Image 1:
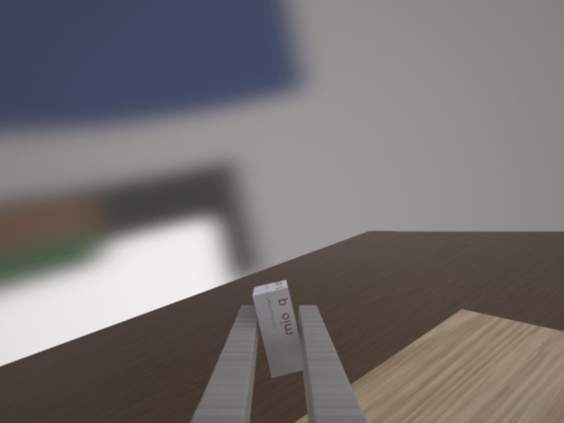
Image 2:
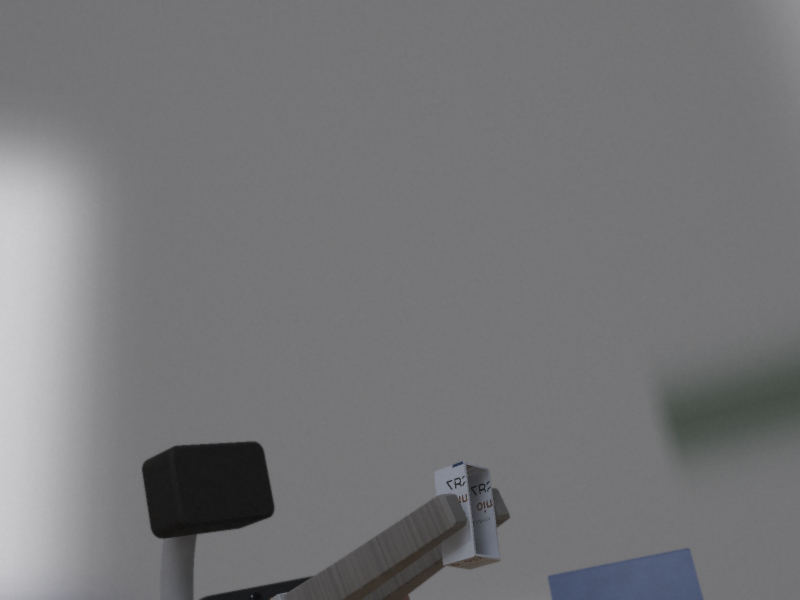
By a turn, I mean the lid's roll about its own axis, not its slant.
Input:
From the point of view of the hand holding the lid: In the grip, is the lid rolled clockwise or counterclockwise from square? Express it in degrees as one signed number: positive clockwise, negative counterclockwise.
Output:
-13.0
